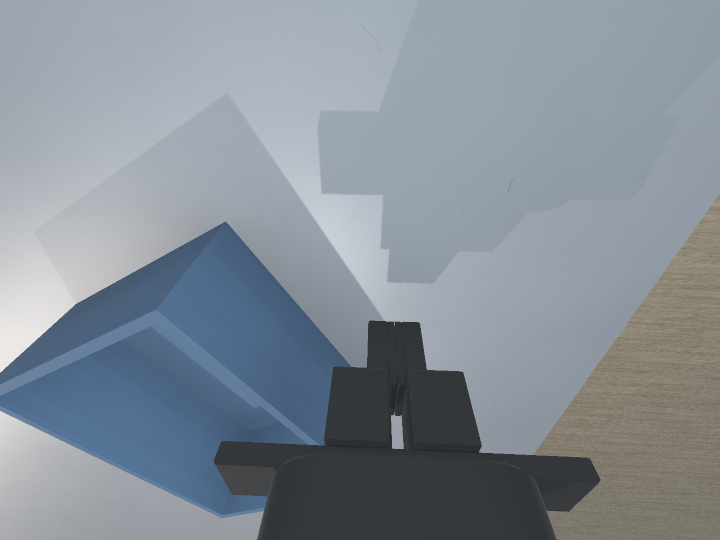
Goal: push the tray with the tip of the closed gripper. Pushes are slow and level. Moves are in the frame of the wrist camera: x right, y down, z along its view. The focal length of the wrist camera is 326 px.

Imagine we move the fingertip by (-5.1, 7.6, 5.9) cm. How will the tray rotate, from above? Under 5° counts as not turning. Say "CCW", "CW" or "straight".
CW

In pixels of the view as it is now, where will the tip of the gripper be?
(296, 447)
